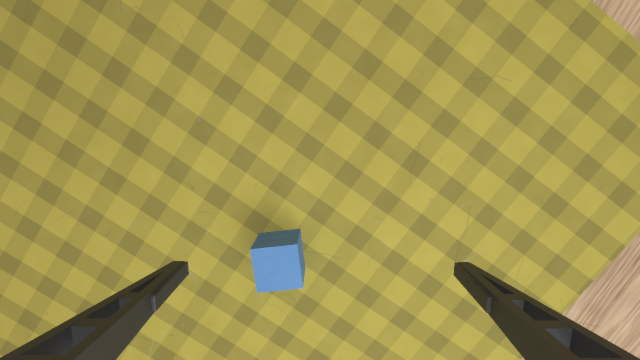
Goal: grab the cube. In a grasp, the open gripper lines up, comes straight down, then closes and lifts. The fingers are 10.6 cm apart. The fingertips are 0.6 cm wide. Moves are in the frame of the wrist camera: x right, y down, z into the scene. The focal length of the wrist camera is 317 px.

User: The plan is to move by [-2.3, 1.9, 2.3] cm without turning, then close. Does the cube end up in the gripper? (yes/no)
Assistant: no

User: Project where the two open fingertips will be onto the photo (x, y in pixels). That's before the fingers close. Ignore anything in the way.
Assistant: [161, 294] and [385, 295]

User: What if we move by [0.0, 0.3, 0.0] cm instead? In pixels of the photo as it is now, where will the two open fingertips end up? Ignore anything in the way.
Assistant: [188, 274] and [453, 275]

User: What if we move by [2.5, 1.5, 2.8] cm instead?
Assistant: [263, 282] and [480, 283]

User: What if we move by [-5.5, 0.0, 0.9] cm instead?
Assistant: [68, 261] and [315, 262]

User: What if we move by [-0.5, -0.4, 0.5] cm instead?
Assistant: [182, 256] and [437, 256]
